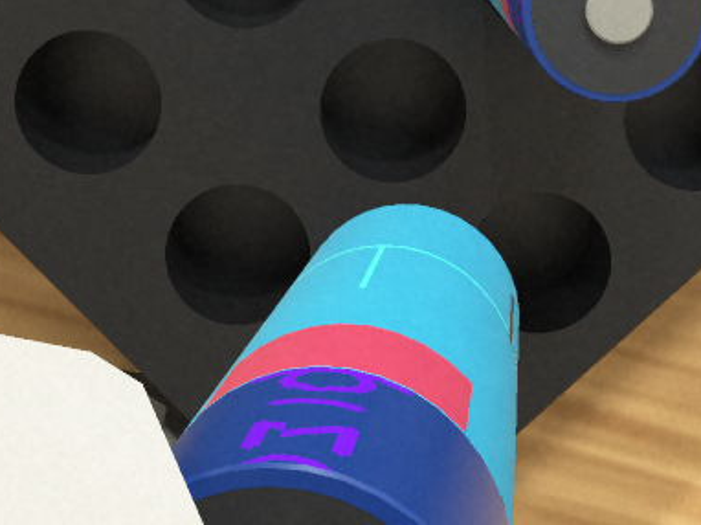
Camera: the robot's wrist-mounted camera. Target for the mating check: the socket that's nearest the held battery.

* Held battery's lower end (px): (408, 313)
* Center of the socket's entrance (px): (393, 110)
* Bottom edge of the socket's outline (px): (392, 182)
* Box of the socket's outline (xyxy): [320, 38, 466, 182]
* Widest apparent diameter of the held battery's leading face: 222 px
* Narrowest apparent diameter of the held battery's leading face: 214 px
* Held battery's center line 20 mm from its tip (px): (387, 374)
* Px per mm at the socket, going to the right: 6.8
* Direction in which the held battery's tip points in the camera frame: [0.12, -0.01, 0.99]

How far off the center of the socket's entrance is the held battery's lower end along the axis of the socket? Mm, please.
Can't tell exactly from nearly end-on: about 55 to 76 mm. A look from the side would help.
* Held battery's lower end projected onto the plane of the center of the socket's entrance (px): (388, 140)
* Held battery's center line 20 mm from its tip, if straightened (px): (418, 399)

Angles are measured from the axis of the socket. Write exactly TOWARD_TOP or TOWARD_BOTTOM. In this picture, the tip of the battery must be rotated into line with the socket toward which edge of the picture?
TOWARD_TOP

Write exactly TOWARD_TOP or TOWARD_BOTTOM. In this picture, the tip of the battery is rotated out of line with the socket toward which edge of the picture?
TOWARD_BOTTOM

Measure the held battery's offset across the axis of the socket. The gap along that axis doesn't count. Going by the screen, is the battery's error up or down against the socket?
The error is down on the screen.

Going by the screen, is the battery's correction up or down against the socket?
The correction is up on the screen.

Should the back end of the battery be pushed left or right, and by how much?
Right, 7°
